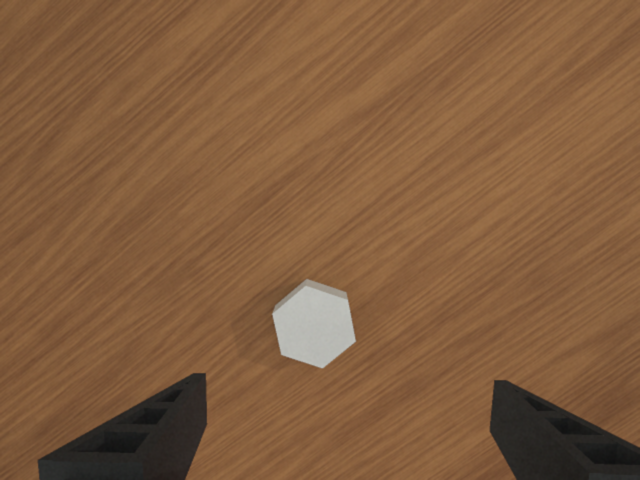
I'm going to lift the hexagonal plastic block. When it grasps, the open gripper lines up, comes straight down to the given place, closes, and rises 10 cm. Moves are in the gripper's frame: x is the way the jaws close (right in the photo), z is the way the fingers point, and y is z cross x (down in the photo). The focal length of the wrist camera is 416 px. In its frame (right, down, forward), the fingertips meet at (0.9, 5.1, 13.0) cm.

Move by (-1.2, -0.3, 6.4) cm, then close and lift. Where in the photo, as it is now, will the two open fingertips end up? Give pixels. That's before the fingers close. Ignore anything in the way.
(218, 317) and (410, 321)

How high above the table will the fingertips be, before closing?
0.5 cm

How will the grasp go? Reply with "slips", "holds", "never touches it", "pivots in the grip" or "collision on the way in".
holds

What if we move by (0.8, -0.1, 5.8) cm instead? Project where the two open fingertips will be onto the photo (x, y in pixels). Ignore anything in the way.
(259, 328) and (457, 333)

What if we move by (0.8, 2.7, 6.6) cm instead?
(263, 378) and (448, 382)
